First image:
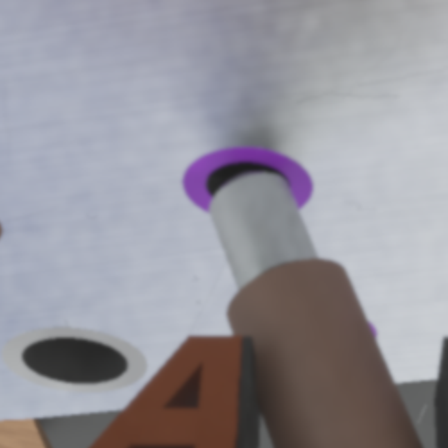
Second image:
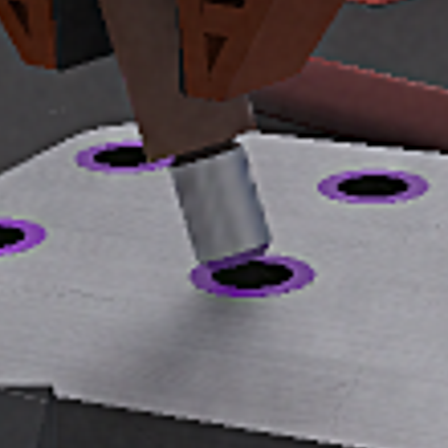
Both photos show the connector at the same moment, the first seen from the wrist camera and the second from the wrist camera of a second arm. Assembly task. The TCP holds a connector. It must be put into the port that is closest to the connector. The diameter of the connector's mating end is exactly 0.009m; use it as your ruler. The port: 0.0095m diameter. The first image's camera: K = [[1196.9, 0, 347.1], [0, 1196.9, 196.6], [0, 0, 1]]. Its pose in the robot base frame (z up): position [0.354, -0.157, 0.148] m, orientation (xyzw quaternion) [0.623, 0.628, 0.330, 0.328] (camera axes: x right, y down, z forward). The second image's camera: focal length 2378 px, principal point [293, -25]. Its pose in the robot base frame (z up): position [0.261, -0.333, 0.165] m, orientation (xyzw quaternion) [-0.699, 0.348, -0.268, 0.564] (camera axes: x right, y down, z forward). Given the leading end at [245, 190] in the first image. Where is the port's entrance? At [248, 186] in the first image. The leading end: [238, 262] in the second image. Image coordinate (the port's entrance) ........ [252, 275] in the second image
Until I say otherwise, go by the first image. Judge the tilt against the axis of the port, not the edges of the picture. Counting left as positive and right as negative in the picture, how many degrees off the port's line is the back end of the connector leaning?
-21°

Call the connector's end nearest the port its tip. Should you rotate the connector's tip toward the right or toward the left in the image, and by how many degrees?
Toward the right, 21°

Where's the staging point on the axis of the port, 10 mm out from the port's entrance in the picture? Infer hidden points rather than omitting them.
[243, 263]

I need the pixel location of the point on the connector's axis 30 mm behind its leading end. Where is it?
[342, 434]

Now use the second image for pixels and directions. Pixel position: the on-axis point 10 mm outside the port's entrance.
[250, 192]

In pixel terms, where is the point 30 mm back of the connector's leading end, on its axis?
[162, 11]

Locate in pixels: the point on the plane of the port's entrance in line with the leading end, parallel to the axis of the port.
[238, 281]

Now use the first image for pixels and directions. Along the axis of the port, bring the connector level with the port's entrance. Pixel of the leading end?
[246, 173]

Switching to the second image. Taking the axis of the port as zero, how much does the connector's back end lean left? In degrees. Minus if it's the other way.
15

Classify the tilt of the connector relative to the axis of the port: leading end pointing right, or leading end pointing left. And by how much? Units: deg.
right, 15°
